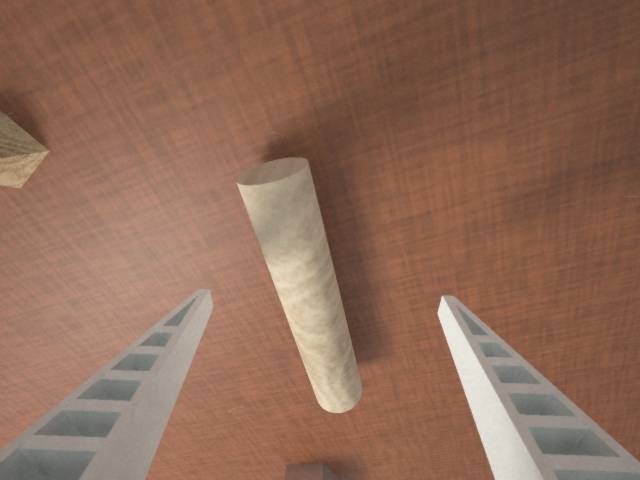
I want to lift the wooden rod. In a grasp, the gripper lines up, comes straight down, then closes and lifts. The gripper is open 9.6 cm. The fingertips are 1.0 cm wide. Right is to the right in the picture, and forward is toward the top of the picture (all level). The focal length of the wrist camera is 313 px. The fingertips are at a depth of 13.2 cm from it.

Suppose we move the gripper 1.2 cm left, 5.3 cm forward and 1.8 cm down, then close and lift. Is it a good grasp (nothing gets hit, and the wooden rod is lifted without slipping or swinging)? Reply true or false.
false
